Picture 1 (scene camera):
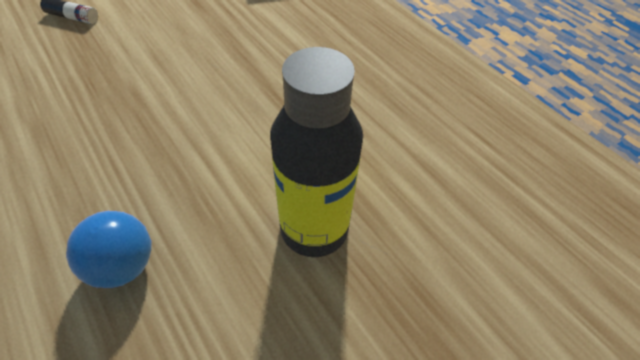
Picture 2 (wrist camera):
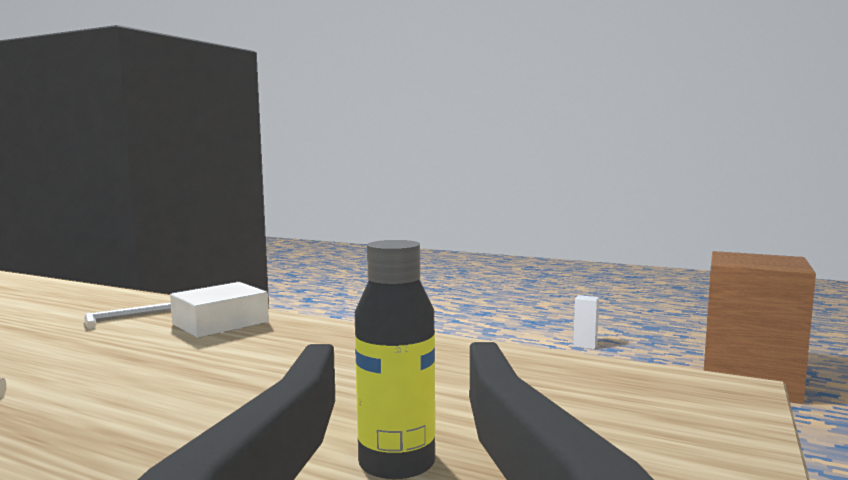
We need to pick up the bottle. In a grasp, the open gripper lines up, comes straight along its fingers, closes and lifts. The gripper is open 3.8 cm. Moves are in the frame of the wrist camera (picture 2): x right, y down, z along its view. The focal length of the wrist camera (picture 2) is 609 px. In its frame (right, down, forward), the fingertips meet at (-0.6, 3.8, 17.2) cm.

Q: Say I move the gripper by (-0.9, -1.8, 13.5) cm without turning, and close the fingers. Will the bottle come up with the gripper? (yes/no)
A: no

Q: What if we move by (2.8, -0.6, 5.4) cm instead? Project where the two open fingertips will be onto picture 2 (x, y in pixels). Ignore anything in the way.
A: (431, 326) and (533, 324)

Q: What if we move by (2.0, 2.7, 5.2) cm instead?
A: (410, 416) and (513, 414)
